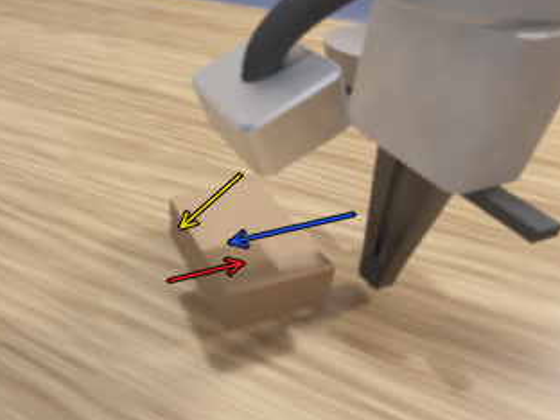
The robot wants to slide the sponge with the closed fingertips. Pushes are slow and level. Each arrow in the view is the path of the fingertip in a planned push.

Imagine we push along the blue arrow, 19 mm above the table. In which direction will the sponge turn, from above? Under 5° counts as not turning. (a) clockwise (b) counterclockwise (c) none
c
